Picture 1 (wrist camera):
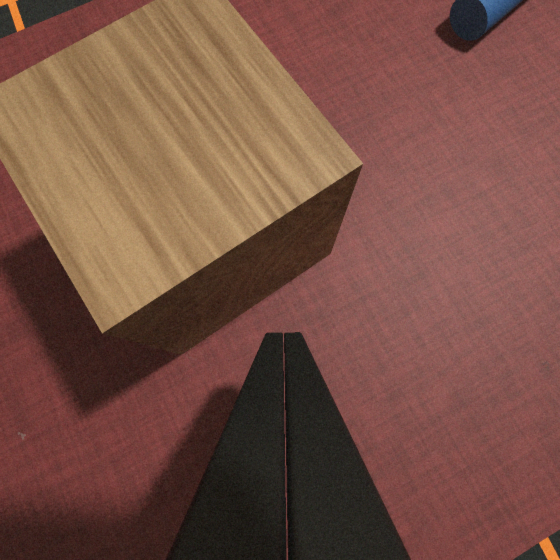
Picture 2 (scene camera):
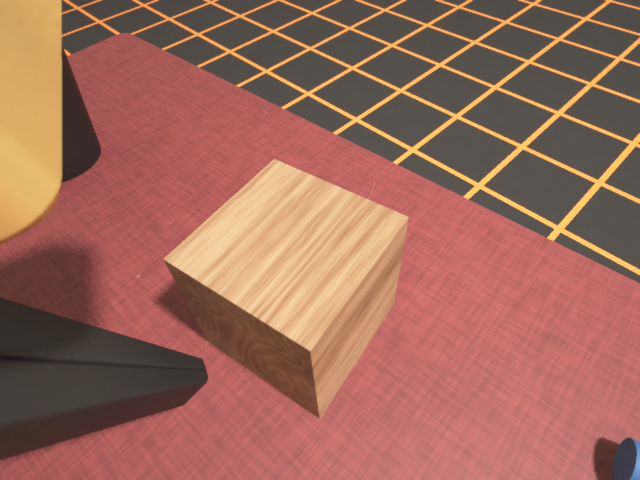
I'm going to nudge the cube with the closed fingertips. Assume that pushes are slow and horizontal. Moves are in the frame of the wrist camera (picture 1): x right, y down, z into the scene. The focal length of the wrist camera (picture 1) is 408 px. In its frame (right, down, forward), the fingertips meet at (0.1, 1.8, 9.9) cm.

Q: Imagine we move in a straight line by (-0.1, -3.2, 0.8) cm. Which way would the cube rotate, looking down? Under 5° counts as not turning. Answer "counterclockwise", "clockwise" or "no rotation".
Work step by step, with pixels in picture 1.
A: The push goes from (283, 353) to (279, 224).
In picture 1, it goes mostly up.
The center of mass is at (191, 195). Projected to the push's height, it's at (188, 189).
The push's line passes right of the center of mass.
Pushing up, right of the center of mass, turns it counterclockwise.
Answer: counterclockwise

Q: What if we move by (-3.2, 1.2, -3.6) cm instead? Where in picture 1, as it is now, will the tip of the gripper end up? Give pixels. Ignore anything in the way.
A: (80, 473)
